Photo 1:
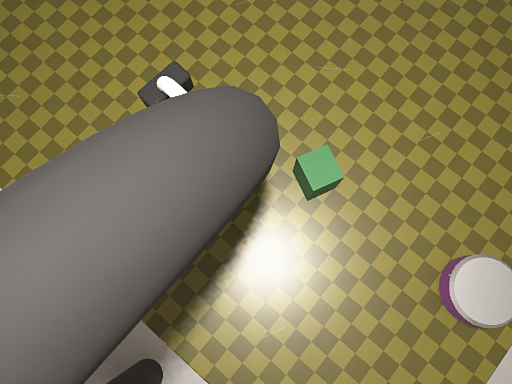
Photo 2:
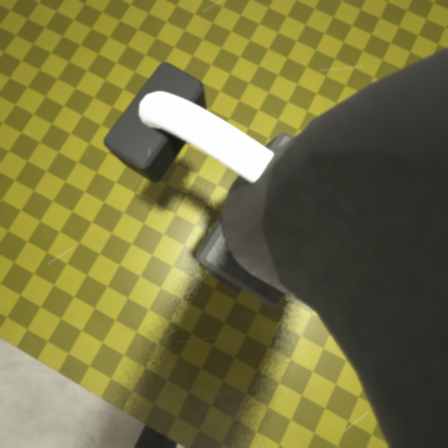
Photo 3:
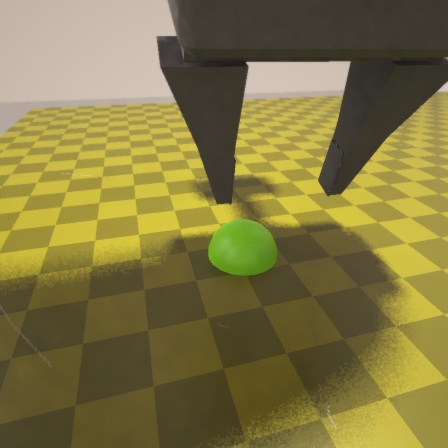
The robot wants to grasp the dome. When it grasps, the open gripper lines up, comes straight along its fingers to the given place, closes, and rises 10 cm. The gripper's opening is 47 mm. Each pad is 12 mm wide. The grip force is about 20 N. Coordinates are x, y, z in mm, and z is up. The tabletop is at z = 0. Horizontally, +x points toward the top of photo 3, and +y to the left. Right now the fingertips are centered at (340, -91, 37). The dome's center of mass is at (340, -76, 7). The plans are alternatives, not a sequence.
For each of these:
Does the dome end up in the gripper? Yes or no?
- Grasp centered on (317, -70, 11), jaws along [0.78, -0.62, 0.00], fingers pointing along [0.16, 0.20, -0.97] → No
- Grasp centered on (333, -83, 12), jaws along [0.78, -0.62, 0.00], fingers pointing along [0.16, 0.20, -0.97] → No
